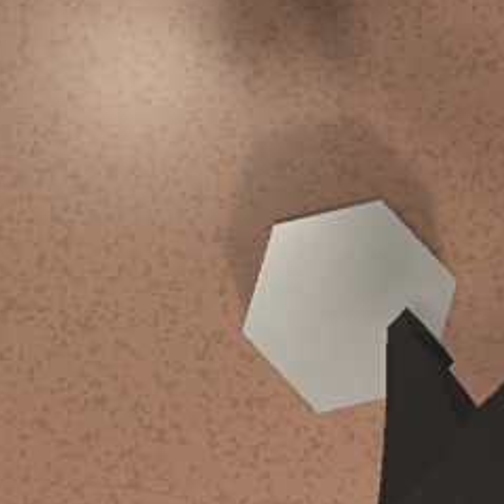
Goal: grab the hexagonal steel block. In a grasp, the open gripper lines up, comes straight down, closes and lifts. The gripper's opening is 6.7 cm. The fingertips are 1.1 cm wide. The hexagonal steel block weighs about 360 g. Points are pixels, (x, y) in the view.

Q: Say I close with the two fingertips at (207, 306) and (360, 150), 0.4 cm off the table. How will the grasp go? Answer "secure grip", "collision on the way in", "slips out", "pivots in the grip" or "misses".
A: slips out
